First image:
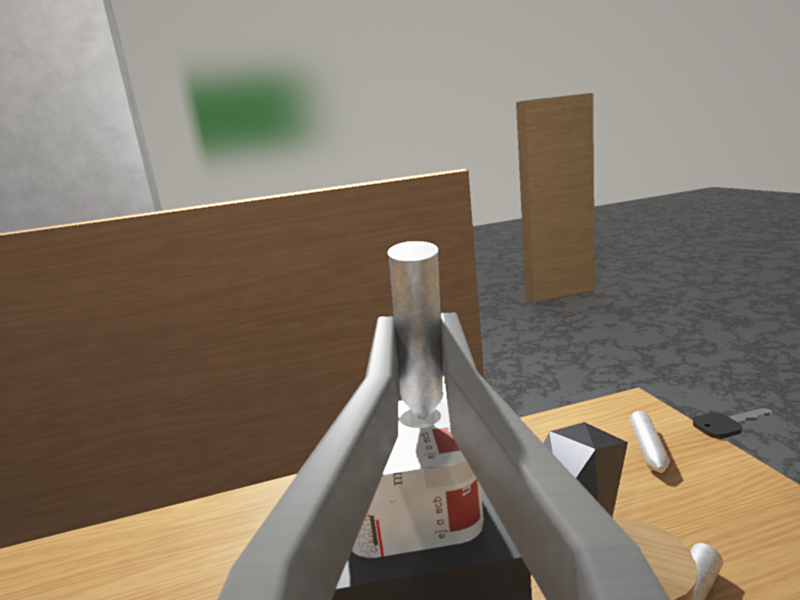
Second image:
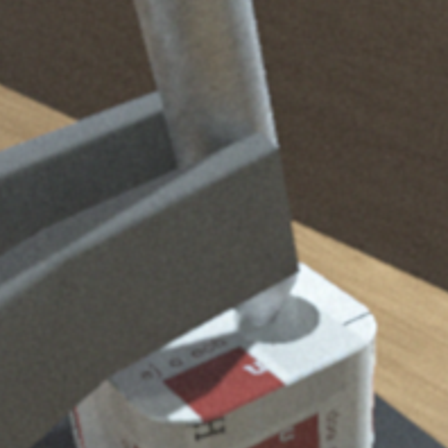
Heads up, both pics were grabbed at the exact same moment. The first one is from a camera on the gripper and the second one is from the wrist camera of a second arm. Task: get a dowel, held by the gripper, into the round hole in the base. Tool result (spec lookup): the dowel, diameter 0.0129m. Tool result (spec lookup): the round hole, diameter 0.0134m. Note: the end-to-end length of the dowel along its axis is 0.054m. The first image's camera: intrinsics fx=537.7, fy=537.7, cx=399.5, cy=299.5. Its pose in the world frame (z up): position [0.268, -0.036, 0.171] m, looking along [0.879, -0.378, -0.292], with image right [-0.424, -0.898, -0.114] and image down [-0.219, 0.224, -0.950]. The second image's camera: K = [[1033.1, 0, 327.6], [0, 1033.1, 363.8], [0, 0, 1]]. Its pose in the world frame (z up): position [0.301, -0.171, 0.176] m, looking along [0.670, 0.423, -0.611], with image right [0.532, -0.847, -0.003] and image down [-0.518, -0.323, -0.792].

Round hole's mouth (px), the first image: (420, 417)
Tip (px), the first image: (423, 415)
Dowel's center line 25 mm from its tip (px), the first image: (419, 346)
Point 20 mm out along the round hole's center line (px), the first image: (413, 358)
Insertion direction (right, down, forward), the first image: [0.11, 0.95, 0.29]
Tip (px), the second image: (263, 316)
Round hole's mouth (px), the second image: (275, 317)
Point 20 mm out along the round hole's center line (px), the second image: (271, 199)
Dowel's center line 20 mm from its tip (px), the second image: (238, 206)
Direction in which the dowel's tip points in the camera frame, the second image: [0.12, 0.70, 0.70]
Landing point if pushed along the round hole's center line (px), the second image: (263, 327)
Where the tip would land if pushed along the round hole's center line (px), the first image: (424, 421)

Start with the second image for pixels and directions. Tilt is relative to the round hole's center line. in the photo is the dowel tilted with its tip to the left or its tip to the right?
right

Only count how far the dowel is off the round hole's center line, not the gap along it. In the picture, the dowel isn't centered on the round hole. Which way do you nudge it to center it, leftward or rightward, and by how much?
Rightward, 1.9 mm

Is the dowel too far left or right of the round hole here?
left

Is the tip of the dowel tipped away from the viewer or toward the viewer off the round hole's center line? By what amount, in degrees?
7 deg away

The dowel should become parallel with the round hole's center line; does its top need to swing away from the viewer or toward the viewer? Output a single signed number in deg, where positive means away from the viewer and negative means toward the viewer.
7

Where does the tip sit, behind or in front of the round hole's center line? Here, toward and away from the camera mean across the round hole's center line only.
In front

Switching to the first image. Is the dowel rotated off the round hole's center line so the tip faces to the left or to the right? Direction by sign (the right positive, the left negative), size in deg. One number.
-2

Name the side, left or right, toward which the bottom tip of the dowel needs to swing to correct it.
right
